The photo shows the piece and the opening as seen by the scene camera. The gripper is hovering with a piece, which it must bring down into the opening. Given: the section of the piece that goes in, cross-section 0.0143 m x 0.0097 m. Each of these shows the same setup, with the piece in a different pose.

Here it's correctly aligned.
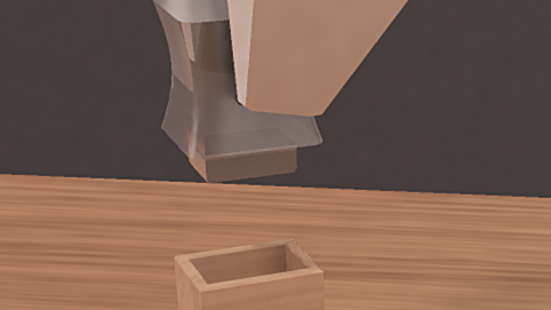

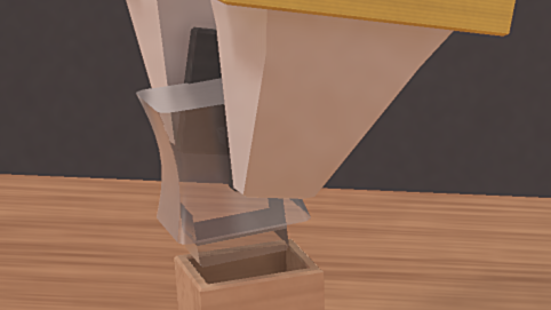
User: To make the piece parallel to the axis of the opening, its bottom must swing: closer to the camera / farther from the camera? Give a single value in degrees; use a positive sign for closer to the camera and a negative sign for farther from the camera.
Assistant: -4

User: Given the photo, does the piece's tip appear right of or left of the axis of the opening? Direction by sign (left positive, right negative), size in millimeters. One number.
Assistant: 2

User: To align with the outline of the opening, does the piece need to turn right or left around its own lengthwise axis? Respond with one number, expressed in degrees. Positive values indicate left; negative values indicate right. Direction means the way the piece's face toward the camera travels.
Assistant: -1

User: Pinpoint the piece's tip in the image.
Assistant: [237, 250]

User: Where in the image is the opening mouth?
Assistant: [248, 262]

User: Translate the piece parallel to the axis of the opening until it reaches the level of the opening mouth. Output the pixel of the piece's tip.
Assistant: [238, 265]

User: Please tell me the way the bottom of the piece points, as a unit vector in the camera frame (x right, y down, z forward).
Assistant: [0.06, 0.94, 0.35]

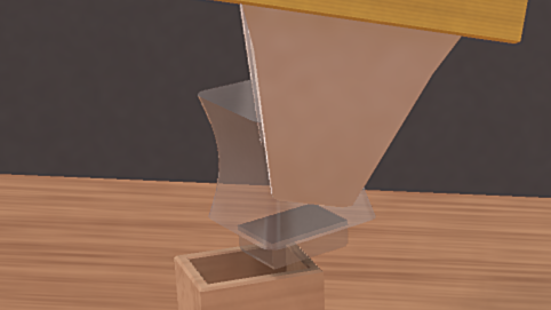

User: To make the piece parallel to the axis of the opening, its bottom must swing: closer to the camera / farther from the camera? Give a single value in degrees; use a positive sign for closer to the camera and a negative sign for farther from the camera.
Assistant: 2

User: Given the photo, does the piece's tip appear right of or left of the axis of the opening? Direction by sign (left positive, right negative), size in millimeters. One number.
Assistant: -7

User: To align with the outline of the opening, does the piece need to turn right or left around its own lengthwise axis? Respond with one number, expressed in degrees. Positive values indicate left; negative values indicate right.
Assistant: 15

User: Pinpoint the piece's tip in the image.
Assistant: [294, 248]

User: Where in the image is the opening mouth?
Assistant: [248, 262]

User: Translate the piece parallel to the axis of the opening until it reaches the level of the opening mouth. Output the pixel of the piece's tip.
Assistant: [294, 262]

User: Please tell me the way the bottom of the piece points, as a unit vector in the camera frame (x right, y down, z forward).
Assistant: [-0.01, 0.90, 0.43]

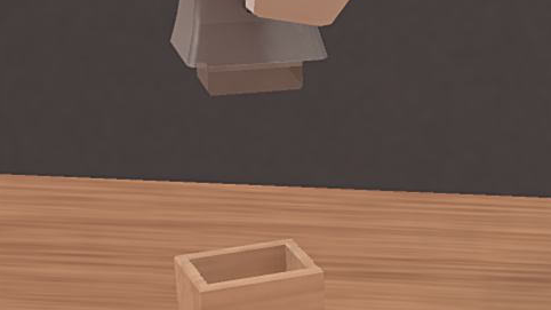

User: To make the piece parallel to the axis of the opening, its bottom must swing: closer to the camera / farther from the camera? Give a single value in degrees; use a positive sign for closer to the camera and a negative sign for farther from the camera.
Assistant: 0

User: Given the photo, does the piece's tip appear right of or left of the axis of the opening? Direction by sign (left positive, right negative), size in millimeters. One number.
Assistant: -2

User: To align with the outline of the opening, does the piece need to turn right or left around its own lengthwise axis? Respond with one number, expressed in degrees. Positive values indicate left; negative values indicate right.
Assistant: -6

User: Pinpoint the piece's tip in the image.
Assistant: [249, 84]

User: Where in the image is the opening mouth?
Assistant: [248, 262]

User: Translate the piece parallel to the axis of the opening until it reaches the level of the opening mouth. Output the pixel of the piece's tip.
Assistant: [258, 259]

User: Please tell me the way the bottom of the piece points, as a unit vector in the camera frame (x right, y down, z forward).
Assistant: [-0.03, 0.92, 0.39]

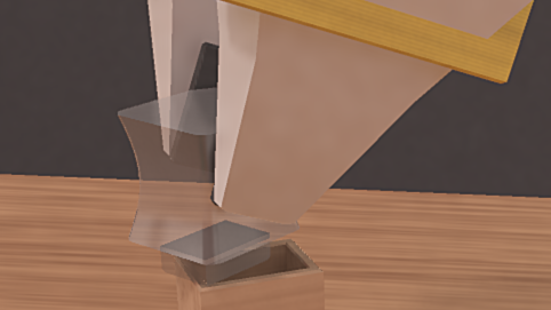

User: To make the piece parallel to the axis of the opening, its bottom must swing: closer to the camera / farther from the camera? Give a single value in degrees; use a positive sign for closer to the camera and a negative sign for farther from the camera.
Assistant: 0

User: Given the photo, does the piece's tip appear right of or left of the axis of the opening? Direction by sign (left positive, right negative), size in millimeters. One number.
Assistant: 5

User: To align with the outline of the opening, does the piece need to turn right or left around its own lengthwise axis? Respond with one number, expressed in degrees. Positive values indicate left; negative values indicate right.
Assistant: 30

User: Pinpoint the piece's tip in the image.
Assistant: [217, 265]

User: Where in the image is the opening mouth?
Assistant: [248, 262]

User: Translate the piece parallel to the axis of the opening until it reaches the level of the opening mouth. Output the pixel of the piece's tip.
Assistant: [217, 266]

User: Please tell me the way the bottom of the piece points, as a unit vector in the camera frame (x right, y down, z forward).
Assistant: [-0.03, 0.92, 0.39]

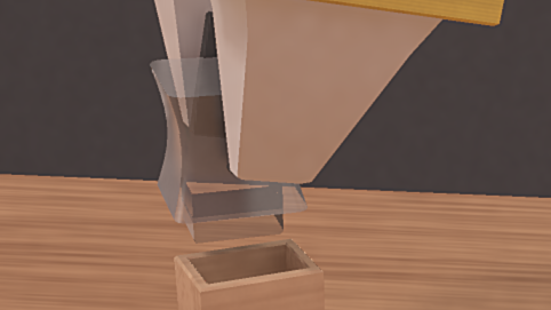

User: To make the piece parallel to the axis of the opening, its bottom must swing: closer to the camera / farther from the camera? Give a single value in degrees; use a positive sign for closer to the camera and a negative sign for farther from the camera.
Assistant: 3

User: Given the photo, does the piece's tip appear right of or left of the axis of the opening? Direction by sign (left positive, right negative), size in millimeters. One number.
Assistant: 2

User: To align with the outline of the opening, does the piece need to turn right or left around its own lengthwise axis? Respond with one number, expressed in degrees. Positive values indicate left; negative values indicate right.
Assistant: -4

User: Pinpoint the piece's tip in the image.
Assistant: [232, 227]

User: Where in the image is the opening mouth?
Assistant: [248, 262]

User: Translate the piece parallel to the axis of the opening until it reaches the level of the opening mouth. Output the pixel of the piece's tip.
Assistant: [234, 252]

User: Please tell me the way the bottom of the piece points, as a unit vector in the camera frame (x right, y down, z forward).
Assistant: [-0.05, 0.90, 0.43]

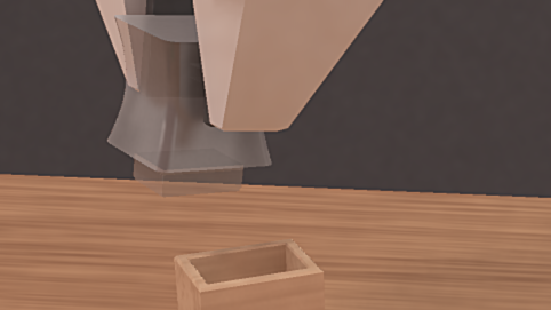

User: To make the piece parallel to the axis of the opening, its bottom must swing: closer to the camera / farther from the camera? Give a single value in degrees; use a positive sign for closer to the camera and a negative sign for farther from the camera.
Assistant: -2

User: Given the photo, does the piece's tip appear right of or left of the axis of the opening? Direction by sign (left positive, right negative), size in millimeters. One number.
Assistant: 9

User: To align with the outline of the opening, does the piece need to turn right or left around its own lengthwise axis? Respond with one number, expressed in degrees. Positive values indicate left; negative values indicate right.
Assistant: 14

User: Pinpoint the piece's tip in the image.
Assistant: [187, 185]

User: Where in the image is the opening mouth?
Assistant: [248, 262]

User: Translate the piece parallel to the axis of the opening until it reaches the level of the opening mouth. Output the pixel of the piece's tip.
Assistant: [191, 242]

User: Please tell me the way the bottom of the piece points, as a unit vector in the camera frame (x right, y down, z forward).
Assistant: [-0.15, 0.93, 0.33]

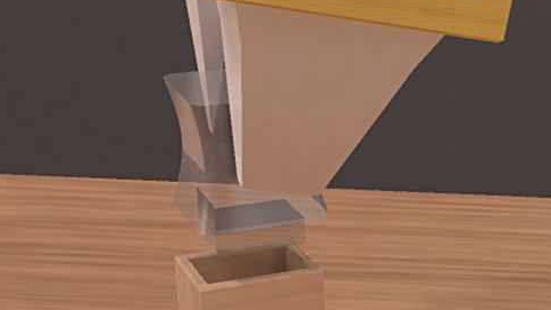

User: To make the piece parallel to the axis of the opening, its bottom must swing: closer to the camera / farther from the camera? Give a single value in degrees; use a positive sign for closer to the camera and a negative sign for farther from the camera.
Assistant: 0

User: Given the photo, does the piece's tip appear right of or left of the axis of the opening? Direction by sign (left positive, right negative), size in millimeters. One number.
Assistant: -1

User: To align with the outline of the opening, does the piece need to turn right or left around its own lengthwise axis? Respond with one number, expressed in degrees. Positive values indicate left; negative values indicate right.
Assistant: 0

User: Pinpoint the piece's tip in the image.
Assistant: [252, 241]

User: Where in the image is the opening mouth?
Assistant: [248, 262]

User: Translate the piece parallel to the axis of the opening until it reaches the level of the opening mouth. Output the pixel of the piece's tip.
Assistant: [253, 262]

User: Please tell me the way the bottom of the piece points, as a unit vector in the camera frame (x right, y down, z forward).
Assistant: [-0.03, 0.92, 0.39]
